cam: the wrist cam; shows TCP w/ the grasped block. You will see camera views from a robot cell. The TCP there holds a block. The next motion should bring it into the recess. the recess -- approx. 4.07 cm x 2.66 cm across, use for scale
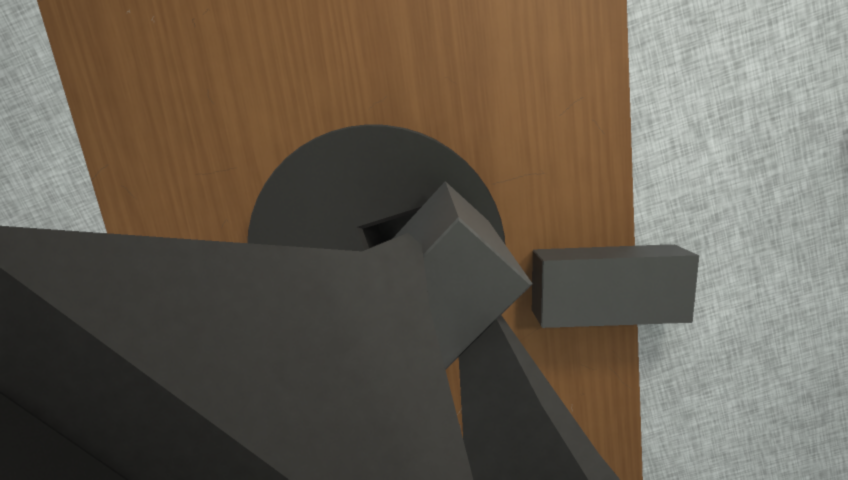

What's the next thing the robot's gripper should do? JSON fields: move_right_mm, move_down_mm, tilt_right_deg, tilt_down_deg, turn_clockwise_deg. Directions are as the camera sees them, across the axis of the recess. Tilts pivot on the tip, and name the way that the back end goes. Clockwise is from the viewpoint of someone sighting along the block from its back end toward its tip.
{"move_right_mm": -11.8, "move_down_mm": 8.5, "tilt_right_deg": 0, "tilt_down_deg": 0, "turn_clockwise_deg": 30}
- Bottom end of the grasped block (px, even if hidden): [435, 234]
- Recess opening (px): [410, 242]
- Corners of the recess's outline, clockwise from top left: [361, 229], [442, 204], [458, 255], [379, 279]
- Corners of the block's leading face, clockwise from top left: [445, 182], [486, 220], [426, 283], [385, 247]
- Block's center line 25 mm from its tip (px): [436, 248]
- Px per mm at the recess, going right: 2.1
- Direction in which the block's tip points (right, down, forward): [0.01, -0.23, 0.97]

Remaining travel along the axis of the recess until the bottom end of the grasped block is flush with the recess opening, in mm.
Hard to tell from nearly end-on: probably 17 to 40 mm. A side view would settle it.
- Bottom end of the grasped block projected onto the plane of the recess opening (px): [434, 225]
